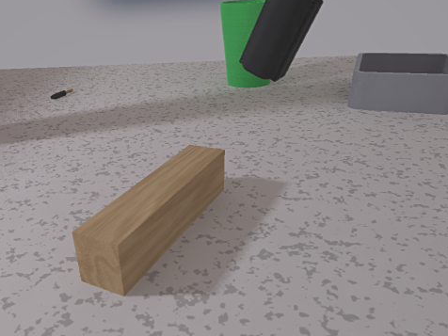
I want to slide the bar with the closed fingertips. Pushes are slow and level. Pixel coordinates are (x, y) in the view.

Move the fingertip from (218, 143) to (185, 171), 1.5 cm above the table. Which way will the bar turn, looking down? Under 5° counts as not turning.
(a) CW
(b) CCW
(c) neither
c
